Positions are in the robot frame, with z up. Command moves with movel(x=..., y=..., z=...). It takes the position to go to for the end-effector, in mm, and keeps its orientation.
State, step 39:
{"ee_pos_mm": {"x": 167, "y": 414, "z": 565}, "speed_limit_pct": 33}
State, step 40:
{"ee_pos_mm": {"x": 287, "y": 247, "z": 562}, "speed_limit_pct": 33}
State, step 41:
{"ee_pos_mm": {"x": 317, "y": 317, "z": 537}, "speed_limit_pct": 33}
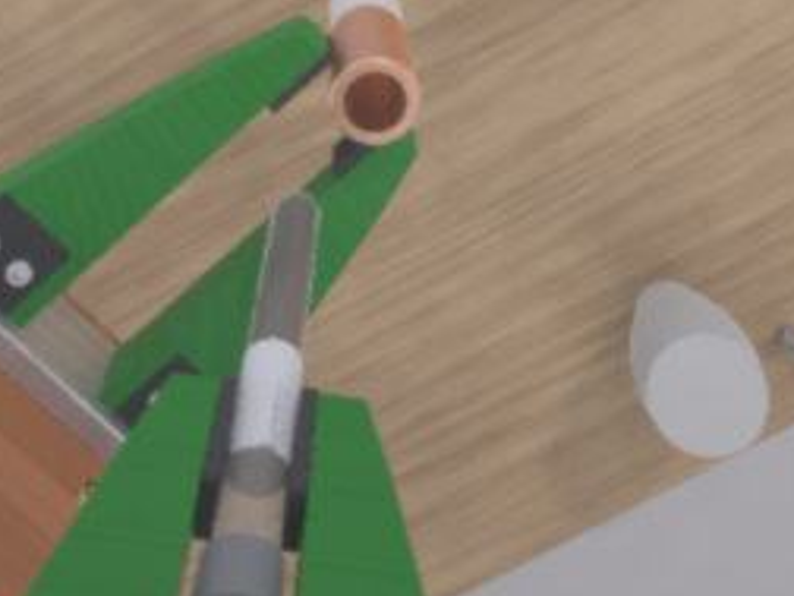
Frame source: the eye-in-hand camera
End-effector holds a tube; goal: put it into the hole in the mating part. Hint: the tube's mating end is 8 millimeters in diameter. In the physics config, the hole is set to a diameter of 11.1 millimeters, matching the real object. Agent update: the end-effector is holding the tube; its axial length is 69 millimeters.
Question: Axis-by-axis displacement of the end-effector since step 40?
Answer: {"x": 30, "y": 70, "z": -25}
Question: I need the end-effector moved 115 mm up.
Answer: movel(x=317, y=317, z=652)
